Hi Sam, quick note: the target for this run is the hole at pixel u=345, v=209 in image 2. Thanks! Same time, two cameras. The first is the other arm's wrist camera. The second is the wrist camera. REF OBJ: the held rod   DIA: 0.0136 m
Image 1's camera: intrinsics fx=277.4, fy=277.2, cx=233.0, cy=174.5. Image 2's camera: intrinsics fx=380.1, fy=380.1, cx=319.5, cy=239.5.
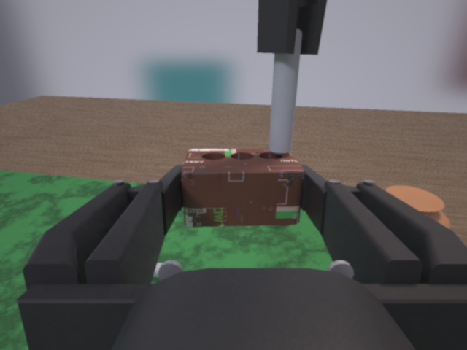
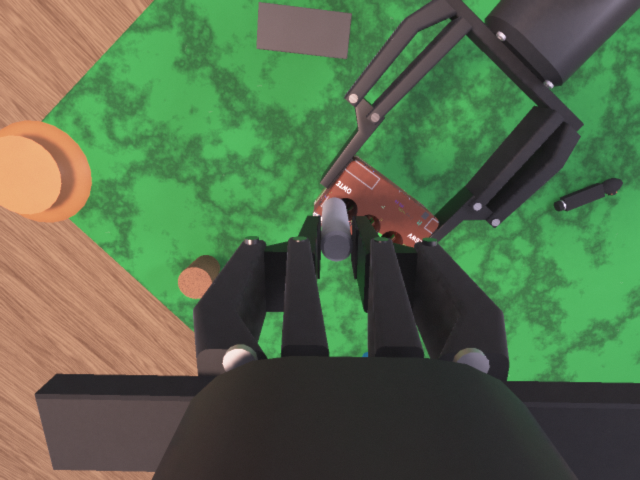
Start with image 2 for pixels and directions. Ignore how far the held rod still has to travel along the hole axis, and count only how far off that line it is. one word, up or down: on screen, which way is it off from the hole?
up

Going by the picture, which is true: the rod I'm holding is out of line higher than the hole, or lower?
higher

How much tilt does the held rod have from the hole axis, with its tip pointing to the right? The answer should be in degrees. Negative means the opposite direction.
0
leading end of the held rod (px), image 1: (279, 152)
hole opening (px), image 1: (270, 155)
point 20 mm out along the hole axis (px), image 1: (272, 122)
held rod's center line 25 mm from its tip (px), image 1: (283, 110)
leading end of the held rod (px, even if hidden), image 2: (334, 208)
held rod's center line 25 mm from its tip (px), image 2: (334, 220)
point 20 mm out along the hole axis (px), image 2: (347, 219)
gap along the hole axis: 1.3 mm
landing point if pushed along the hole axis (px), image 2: (334, 207)
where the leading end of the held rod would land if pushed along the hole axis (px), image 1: (279, 154)
